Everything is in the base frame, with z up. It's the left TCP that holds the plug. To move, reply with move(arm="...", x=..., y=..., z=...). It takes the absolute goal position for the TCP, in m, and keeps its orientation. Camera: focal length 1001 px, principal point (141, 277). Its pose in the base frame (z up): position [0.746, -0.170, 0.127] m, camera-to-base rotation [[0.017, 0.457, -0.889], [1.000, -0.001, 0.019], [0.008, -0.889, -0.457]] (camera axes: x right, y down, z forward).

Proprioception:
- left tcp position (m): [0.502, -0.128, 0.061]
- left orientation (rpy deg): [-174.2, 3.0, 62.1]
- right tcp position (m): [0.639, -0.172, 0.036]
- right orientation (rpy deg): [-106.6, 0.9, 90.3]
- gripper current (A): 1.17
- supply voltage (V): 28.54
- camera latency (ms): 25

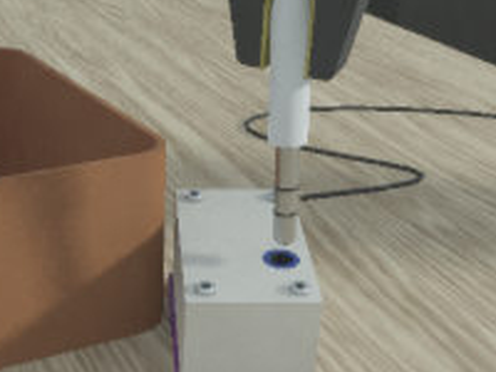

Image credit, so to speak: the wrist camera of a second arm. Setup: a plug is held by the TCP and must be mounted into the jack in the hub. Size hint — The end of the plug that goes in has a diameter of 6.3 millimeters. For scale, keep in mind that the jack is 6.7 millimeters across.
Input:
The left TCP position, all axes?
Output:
[0.502, -0.128, 0.061]
